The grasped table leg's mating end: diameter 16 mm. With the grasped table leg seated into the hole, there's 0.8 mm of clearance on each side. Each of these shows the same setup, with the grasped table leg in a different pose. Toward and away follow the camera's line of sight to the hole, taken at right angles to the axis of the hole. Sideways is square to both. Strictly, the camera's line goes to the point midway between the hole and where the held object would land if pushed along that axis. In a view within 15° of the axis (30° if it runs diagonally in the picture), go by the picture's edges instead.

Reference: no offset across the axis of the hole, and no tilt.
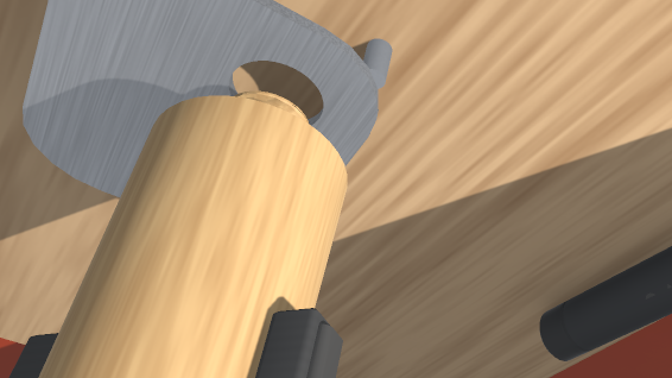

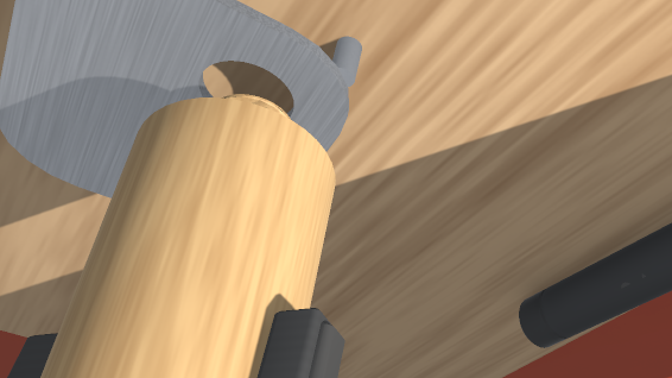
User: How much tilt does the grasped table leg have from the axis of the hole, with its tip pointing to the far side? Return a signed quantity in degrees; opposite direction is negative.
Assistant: 4
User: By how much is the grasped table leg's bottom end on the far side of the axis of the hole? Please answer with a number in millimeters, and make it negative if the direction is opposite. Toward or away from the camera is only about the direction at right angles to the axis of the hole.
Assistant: -2

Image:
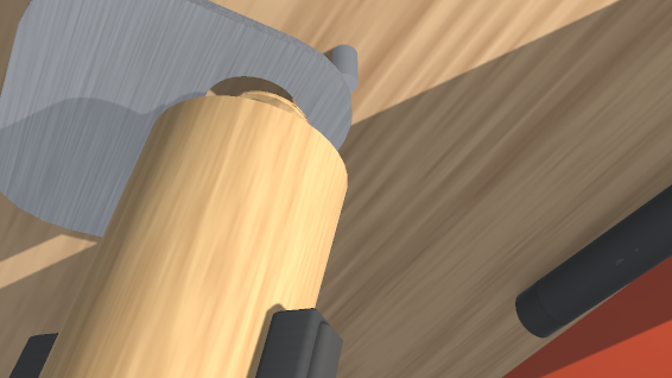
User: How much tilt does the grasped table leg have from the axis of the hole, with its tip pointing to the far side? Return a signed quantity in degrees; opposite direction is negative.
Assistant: -4
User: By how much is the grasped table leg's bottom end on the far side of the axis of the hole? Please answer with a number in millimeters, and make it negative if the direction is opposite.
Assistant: -5

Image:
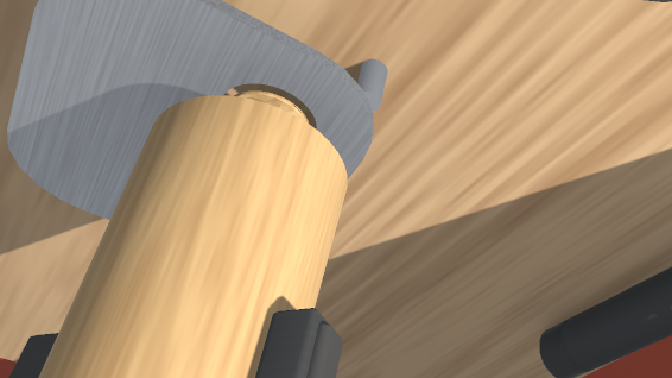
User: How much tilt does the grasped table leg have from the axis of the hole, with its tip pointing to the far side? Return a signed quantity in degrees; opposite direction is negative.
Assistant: 0
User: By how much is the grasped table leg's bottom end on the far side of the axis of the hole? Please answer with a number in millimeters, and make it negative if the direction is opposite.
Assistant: 0

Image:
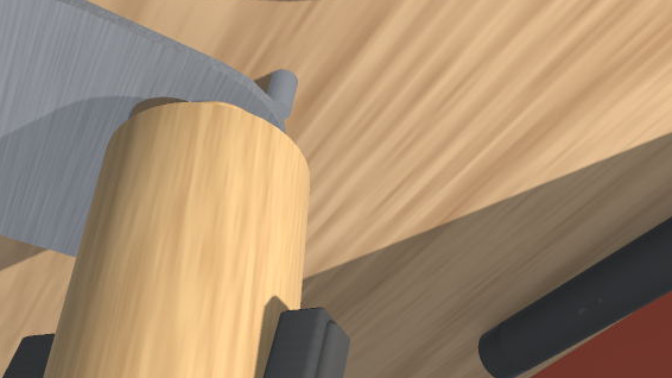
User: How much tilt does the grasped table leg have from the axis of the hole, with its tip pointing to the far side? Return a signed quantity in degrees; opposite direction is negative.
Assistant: 4
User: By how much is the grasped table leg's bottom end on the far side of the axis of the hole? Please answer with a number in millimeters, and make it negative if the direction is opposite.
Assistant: -5

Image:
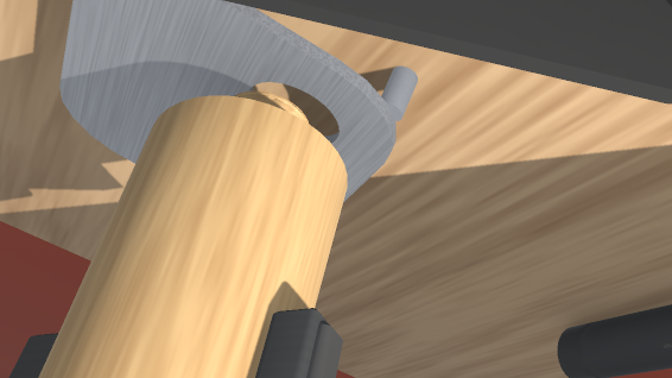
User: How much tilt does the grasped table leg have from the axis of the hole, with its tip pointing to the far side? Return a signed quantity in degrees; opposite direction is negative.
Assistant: 12
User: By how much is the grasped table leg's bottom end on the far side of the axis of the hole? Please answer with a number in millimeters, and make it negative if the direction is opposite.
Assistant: 3

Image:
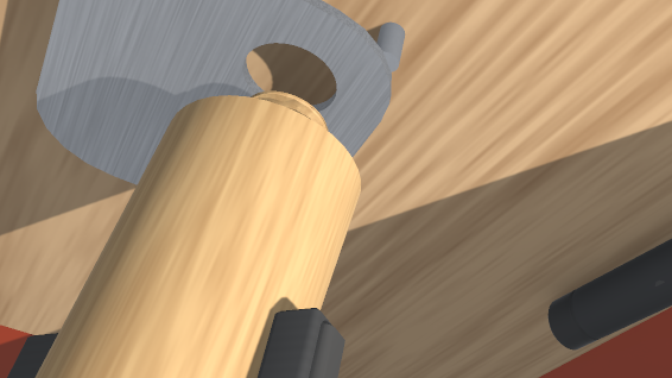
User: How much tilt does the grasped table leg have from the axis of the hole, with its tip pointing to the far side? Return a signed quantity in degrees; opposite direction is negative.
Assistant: -2
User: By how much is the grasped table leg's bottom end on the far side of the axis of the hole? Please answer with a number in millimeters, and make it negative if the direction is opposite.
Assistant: 1

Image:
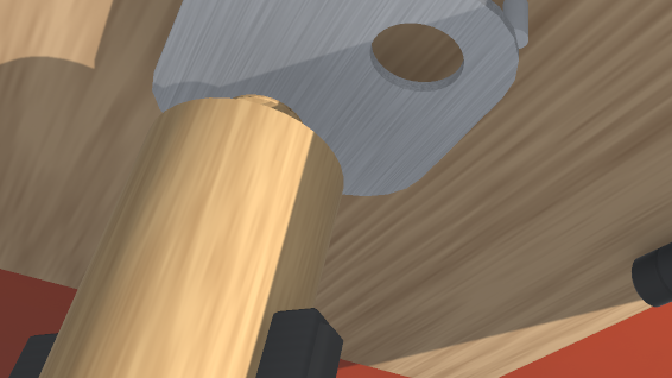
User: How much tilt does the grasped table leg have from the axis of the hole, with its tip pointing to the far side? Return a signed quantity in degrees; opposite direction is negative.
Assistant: 7
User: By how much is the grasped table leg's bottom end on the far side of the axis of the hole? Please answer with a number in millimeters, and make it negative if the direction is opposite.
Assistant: 16
